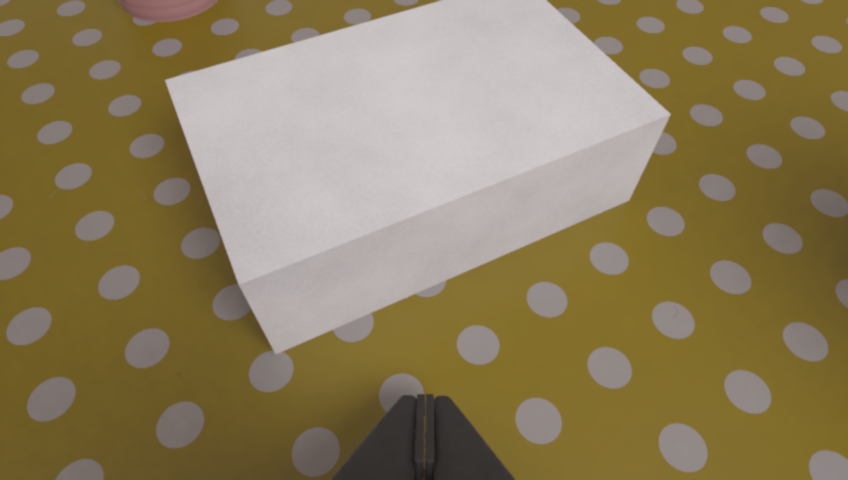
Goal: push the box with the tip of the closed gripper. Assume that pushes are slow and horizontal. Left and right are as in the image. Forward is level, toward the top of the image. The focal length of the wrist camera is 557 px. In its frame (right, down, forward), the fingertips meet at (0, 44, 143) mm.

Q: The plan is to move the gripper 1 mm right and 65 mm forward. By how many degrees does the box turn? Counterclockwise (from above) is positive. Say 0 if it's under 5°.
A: 0

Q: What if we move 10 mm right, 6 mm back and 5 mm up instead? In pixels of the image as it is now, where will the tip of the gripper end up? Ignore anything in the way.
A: (466, 430)
